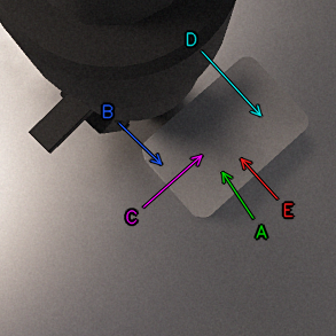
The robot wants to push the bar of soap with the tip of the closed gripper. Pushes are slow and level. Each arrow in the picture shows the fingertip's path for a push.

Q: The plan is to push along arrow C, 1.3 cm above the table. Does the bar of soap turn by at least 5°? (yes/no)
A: no
